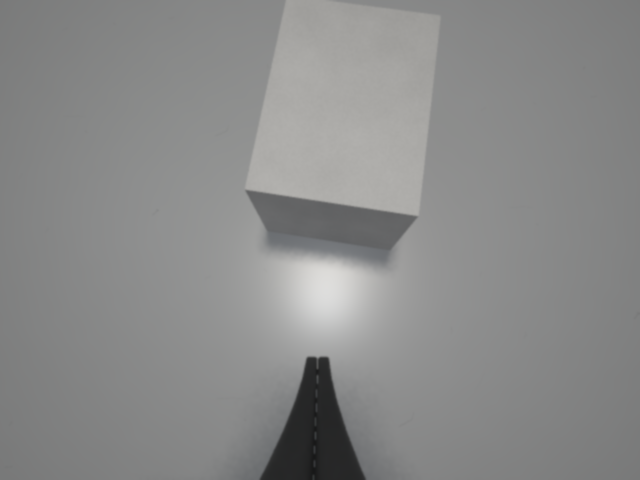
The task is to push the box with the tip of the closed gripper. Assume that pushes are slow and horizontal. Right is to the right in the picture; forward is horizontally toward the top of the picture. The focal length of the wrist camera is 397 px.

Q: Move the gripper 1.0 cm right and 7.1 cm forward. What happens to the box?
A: It slides along with almost no turn.

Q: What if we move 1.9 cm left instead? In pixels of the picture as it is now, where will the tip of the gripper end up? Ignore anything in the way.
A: (260, 364)

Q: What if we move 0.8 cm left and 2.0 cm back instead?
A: (294, 428)
